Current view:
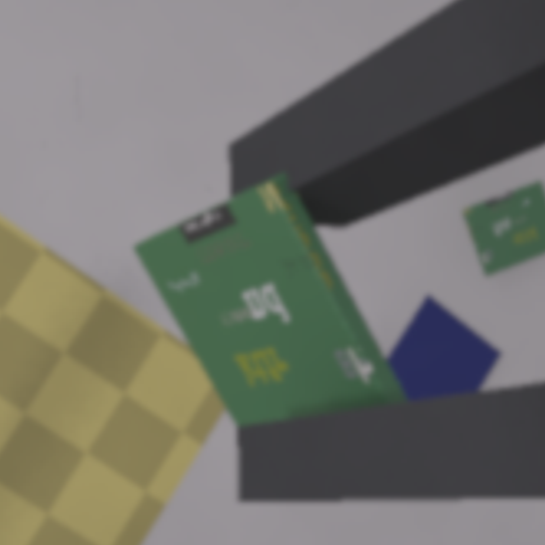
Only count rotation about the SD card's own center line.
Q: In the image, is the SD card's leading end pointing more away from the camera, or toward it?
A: Away
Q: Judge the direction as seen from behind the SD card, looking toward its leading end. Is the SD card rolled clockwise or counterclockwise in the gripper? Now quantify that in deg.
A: Counterclockwise, 31°
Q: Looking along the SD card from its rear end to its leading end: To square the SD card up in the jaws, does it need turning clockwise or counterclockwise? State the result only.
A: Clockwise
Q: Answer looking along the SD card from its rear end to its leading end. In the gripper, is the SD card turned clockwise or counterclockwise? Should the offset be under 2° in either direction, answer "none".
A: Counterclockwise
